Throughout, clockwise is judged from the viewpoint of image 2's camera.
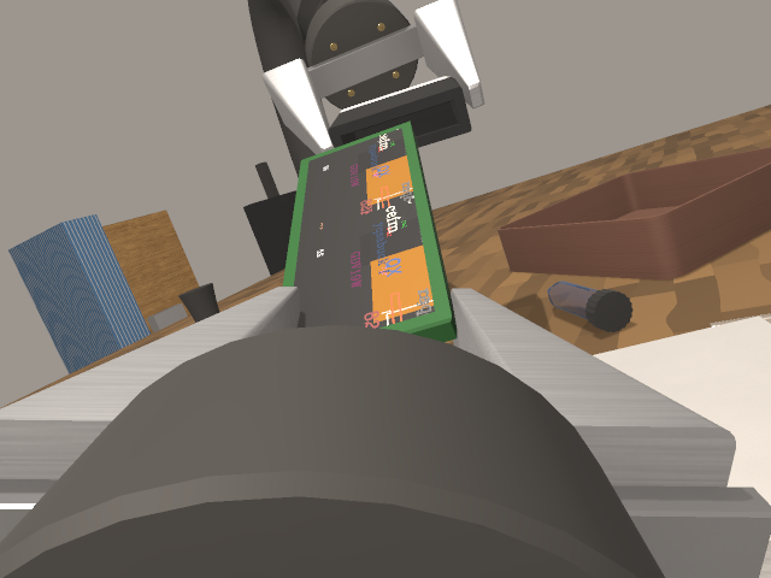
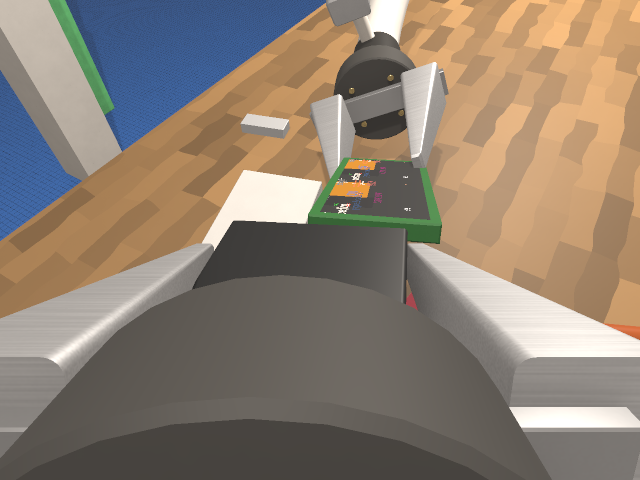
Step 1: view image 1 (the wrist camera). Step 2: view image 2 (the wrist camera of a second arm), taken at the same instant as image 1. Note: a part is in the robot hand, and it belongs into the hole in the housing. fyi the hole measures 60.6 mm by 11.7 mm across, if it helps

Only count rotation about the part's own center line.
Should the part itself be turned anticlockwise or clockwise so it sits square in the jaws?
anticlockwise
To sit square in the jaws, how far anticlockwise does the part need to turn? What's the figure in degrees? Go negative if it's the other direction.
20
